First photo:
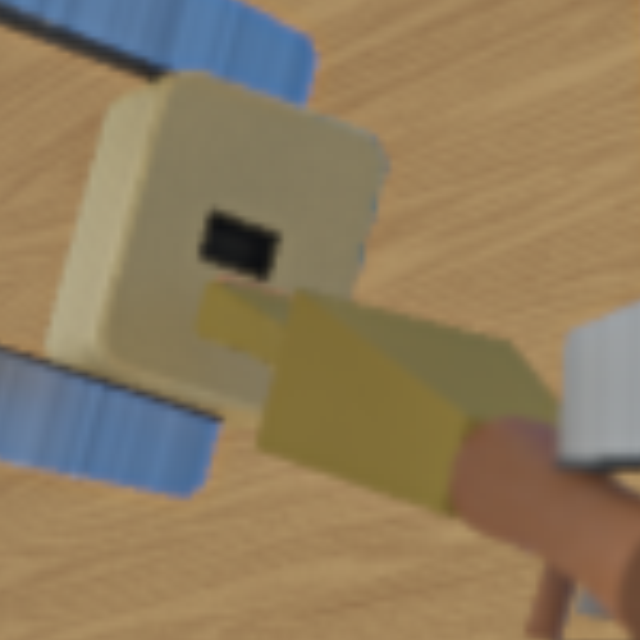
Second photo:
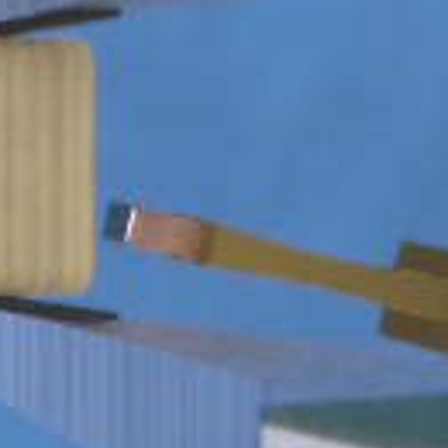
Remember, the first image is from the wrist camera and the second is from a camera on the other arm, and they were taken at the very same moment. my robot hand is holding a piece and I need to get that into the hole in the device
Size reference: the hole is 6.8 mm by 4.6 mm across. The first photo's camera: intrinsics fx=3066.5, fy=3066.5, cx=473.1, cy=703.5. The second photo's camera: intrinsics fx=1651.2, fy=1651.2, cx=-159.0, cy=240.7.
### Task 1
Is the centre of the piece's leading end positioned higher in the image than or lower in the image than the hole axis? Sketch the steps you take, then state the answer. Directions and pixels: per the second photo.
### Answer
Tip at (116,222), hole at (53,166)
Gap along the axis ≈ 7.2 mm
Pushed straight in, it lands at (55,223)
Its miss has a component of 56.7 px toward the bottom of the picture
Scale that way ≈ 9.53 px/mm
Offset = 56.7 / 9.53 = 5.9 mm
Answer: Lower
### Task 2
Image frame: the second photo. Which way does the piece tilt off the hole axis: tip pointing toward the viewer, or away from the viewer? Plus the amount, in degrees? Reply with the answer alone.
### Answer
1° away
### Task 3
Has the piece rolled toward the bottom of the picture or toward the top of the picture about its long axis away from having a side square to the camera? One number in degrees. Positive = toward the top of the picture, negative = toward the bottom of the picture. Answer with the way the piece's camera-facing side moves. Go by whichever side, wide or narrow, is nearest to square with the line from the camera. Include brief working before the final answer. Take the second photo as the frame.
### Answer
Across its tip, its midline runs from (112,241) to (121,202)
Square to the camera, that would run from (112,241) to (121,202)
So it's rolled about 0°
Answer: 0
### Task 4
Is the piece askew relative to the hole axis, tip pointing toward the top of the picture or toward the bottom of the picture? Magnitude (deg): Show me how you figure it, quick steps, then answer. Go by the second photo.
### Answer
Tip at (116,222)
30 mm back along its center line: (357,279)
If it were straight, that would be at (360,217)
The difference has a component of 61.6 px toward the bottom of the picture
At about 8.96 px/mm, that's 61.6 / 8.96 = 6.9 mm
Its back end leans asin(6.9 / 30) = 13° that way, so its tip points toward the top of the picture
Answer: 13° up
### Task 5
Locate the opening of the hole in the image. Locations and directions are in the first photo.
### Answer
(239,246)
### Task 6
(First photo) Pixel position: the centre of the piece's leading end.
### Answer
(246,308)
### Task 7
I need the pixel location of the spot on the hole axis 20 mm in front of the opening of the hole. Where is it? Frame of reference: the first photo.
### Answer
(323,225)
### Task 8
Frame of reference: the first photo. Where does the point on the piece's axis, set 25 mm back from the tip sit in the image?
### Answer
(327,359)
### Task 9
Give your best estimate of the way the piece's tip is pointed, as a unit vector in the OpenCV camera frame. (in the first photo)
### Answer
[-0.31, -0.27, 0.91]
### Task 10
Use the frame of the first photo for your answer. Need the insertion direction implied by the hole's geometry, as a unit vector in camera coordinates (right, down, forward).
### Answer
[-0.40, -0.06, 0.92]
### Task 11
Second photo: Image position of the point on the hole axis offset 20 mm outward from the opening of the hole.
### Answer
(222,165)
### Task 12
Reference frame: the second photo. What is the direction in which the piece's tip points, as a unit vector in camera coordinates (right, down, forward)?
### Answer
[-0.94, -0.21, -0.28]
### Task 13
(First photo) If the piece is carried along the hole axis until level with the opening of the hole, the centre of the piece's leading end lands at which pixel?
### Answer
(218,313)
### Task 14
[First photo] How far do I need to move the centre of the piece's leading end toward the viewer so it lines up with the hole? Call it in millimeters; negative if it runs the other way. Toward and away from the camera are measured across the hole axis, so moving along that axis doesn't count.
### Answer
-3.1
